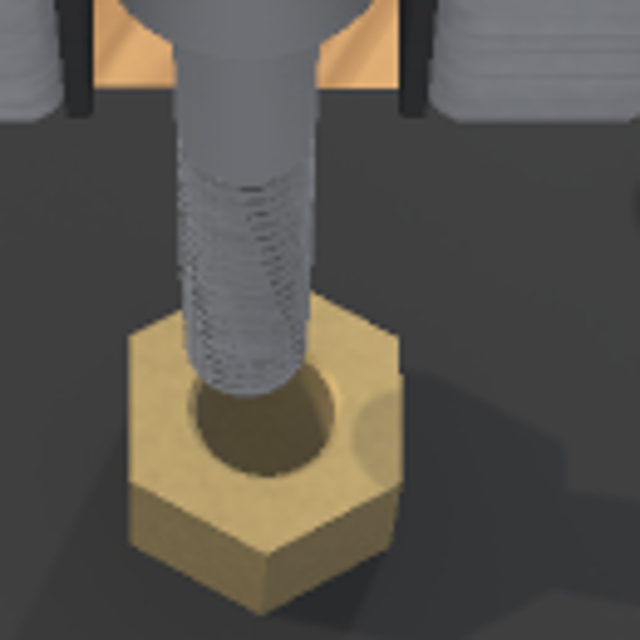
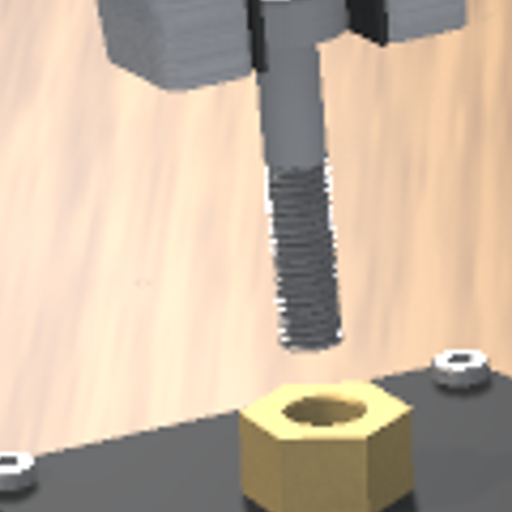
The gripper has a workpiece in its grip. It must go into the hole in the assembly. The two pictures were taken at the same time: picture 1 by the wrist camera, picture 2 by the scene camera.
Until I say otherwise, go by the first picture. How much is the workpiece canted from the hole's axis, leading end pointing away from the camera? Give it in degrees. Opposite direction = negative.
-3.0
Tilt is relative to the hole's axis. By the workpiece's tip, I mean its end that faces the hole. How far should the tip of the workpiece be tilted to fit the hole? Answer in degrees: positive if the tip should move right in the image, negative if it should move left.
-1.7°
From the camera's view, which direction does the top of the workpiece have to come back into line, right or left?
Right
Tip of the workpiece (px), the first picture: (246, 344)
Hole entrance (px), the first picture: (265, 408)
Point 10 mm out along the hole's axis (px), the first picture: (272, 313)
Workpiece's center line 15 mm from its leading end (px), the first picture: (246, 162)
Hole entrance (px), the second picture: (325, 410)
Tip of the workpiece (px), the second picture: (311, 342)
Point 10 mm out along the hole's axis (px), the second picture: (321, 309)
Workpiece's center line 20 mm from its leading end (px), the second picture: (293, 135)
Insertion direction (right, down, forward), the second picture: [-0.02, 0.94, 0.34]
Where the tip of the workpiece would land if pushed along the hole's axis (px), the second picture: (314, 412)
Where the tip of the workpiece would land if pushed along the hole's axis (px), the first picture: (242, 409)
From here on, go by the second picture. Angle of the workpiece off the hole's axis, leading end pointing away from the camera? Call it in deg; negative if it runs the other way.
-2.1
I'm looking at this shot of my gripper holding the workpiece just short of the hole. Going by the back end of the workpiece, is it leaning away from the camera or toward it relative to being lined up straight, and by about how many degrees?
Away from the camera, 2.1°
